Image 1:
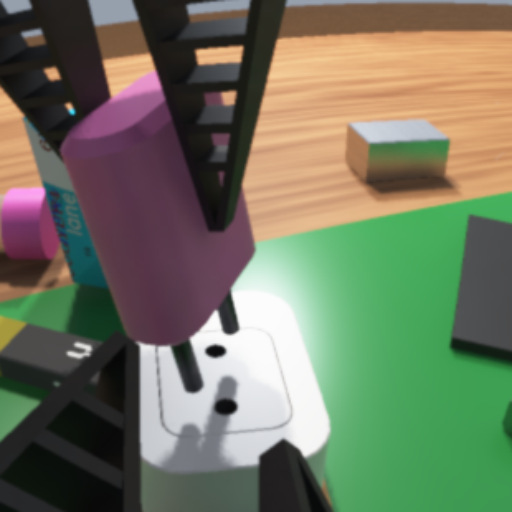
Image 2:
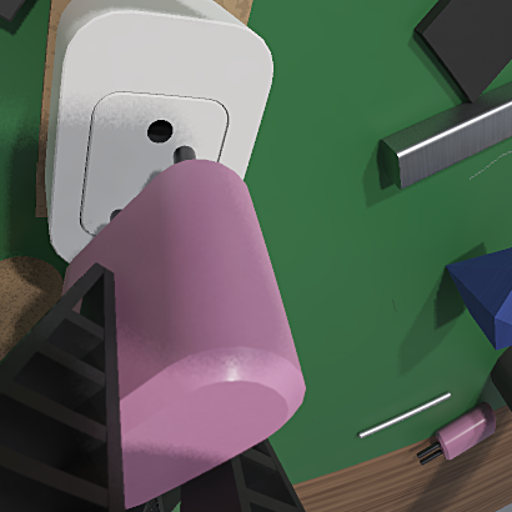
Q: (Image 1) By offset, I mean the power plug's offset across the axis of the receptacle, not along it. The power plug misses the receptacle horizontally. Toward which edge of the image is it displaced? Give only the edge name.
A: left

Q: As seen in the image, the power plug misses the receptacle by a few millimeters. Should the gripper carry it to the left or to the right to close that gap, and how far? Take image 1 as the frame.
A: To the right, 1.4 mm

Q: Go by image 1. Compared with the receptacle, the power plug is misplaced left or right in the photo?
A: Left

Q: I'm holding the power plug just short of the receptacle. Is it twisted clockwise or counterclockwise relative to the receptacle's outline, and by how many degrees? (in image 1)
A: Clockwise, 32 degrees.

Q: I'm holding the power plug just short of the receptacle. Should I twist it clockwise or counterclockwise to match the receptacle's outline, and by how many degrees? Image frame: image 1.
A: Counterclockwise, 32 degrees.

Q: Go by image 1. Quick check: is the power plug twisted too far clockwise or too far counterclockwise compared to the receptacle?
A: clockwise

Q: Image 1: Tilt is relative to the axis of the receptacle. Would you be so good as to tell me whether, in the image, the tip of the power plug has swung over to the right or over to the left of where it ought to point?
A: It has swung 11° over to the right.

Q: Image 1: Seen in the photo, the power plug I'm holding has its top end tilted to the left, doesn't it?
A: Yes
